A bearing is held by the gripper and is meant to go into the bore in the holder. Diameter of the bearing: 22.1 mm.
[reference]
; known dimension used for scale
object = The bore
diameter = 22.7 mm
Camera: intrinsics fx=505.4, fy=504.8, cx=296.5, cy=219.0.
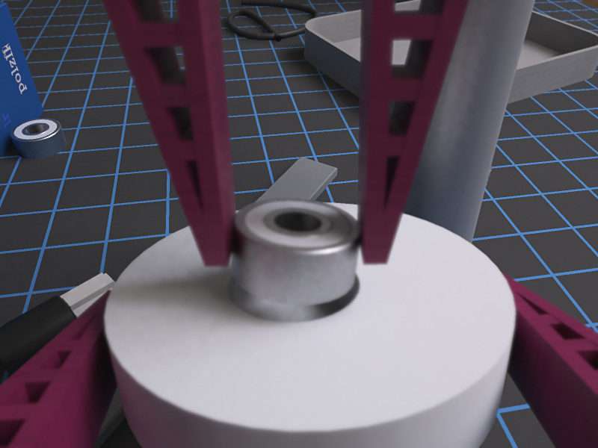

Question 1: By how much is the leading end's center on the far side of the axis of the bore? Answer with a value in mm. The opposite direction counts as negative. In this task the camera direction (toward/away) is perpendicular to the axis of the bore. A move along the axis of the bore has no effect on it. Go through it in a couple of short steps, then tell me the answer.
Leading end at (293, 270), bore at (293, 282)
Gap along the axis ≈ 3.9 mm
Pushed straight in, it lands at (294, 288)
Its miss has a component of 5.8 px toward the camera
Scale that way ≈ 2.91 px/mm
Offset = 5.8 / 2.91 = 2.0 mm
=> -2.0
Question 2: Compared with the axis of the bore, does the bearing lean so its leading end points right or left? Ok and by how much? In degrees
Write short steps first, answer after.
Leading end at (293, 270)
10 mm back along its center line: (298, 219)
If it were straight, that would be at (291, 219)
The difference has a component of 6.5 px right
At about 5.83 px/mm, that's 6.5 / 5.83 = 1.1 mm
Its back end leans asin(1.1 / 10) = 6° that way, so its leading end points left
=> left, 6 deg
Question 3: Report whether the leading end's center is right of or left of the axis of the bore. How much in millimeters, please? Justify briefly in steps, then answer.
Leading end at (293, 270), bore at (293, 282)
Gap along the axis ≈ 3.9 mm
Pushed straight in, it lands at (294, 288)
Its miss has a component of 0.4 px right
Scale that way ≈ 5.41 px/mm
Offset = 0.4 / 5.41 = 0.1 mm
=> right, 0.1 mm
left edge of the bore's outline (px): (232, 285)
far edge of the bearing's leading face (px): (292, 242)
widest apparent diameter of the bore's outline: 122 px
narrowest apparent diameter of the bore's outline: 65 px
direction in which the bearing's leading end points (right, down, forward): [-0.08, 0.91, 0.41]
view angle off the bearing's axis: 60 deg
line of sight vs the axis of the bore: 58 deg
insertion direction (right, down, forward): [0.03, 0.91, 0.42]
